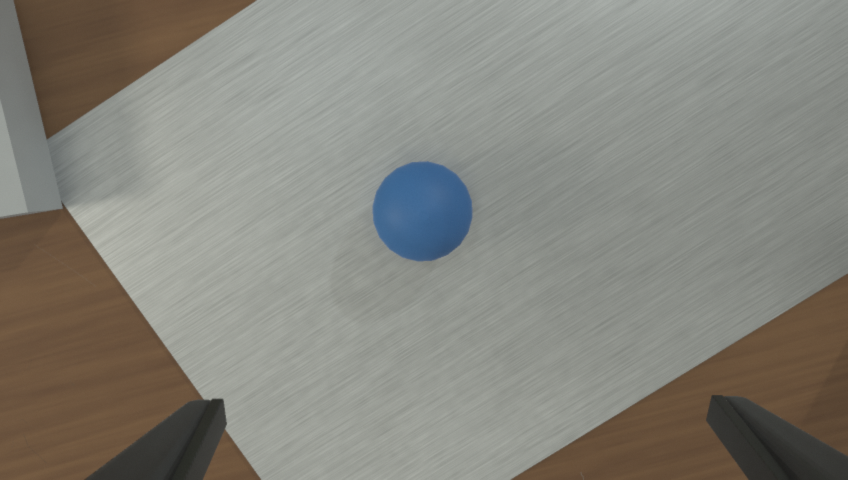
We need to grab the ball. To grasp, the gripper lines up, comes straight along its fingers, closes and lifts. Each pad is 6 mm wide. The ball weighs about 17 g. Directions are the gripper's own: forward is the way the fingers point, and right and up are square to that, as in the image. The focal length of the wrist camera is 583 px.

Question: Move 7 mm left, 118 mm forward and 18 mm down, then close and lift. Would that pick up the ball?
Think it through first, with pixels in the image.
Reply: Open fingertips: (304, 251) and (534, 251)
Their height above the table: 18 mm
Way in: clear.
The fingers overlap it by 11 mm from their tips.
They meet a corner or a slope.
That's too steep for friction to hold.
Answer: No.

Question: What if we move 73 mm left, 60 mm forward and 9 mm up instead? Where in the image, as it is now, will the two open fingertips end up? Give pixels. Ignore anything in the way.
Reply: (10, 243) and (341, 243)

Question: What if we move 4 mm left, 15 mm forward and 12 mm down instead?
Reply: (236, 411) and (645, 408)
